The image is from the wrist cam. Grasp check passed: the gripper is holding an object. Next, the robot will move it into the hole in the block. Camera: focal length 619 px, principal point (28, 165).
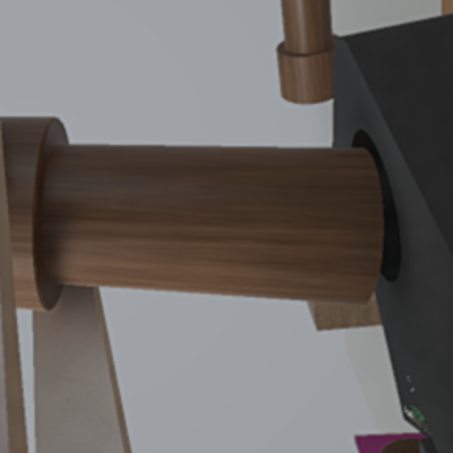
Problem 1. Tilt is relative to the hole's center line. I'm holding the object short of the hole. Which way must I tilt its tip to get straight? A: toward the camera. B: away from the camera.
A
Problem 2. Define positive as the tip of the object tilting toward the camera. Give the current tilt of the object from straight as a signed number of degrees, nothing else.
-3
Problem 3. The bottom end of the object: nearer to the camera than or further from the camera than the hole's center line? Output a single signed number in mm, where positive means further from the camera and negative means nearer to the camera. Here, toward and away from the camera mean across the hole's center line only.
-4.3
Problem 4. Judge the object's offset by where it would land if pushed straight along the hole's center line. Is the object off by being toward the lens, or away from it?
Toward the lens, 4.3 mm.
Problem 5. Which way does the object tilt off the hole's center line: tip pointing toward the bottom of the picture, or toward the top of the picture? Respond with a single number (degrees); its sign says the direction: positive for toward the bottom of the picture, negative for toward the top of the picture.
11
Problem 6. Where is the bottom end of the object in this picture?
(359, 225)
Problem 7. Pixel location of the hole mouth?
(373, 204)
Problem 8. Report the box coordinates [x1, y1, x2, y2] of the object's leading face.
[339, 148, 383, 304]
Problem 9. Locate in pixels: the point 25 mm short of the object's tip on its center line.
(216, 219)
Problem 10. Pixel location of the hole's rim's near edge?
(394, 200)
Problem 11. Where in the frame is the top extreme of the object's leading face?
(358, 148)
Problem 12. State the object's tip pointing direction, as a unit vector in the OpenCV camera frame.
[0.97, 0.02, -0.24]
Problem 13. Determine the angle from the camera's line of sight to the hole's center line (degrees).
78
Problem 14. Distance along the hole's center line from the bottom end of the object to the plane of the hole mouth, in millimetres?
4.0 mm
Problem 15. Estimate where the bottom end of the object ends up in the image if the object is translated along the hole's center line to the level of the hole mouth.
(383, 222)
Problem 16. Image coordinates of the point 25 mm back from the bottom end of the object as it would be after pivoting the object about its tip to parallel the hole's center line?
(218, 243)
